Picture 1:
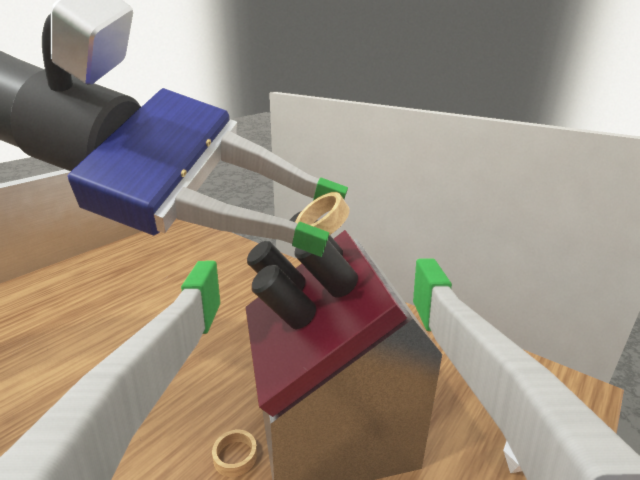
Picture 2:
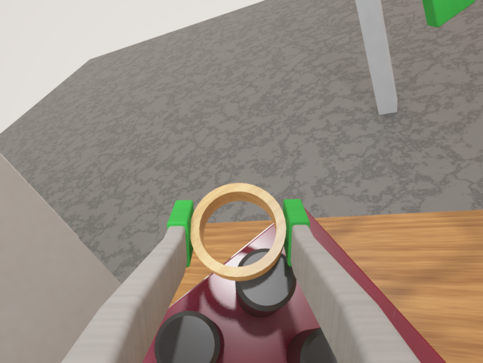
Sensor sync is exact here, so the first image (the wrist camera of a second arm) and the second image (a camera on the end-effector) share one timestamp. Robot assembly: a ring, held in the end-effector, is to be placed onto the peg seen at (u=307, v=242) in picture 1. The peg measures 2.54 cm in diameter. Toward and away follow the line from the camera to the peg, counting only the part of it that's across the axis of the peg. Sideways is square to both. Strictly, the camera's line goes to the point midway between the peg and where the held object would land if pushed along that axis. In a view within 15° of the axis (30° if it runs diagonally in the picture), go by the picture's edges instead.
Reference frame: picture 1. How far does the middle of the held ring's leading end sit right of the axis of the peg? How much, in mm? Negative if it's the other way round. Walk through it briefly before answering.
Leading end at (326, 222), peg at (307, 242)
Gap along the axis ≈ 4.1 mm
Pushed straight on, it lands at (330, 226)
Its miss has a component of 27.9 px right
Scale that way ≈ 1.44 px/mm
Offset = 27.9 / 1.44 = 19.4 mm
Final answer: 19.4

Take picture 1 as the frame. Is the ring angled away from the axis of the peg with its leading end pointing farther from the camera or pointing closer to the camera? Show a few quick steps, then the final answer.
If it were straight, the ring would be seen about 62° from end-on
It's seen about 65° from end-on
Its rear end leans 65 - 62 = 3° farther from the camera, so its leading end points closer to the camera
Final answer: closer
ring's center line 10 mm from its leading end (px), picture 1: (318, 212)
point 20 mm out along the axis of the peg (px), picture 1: (289, 223)
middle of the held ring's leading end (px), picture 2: (239, 235)
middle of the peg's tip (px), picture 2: (266, 278)
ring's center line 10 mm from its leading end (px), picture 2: (237, 228)
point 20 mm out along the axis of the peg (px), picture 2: (269, 269)
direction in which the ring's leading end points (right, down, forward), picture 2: [0.06, 0.38, 0.92]
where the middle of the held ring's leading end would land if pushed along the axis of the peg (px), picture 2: (239, 237)

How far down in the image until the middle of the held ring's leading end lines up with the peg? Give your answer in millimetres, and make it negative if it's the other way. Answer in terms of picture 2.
16.7

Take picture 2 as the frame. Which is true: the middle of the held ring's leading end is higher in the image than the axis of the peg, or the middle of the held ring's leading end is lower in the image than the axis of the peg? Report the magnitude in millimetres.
higher, 16.7 mm
